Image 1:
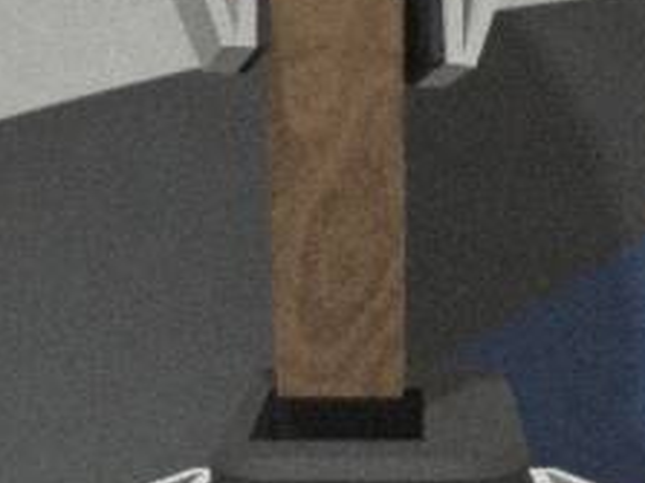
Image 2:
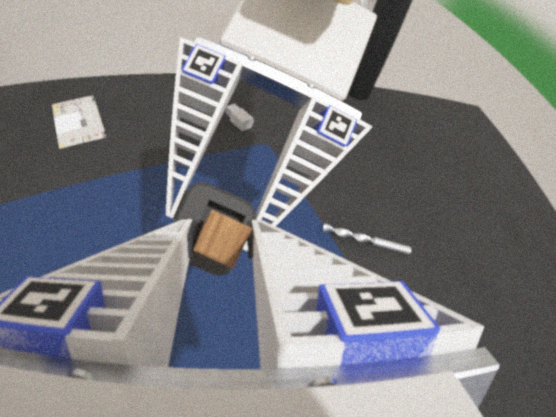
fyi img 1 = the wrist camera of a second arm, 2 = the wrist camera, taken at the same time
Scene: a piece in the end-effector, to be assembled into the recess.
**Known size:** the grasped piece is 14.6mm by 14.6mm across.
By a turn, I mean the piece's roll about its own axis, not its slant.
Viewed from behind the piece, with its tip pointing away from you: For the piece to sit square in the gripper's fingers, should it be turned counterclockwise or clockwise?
counterclockwise
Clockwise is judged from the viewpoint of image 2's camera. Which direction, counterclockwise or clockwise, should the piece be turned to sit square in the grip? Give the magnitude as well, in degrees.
counterclockwise, 25°
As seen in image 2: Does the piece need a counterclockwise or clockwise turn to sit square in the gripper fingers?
counterclockwise
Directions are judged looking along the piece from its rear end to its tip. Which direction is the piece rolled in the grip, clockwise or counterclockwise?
clockwise
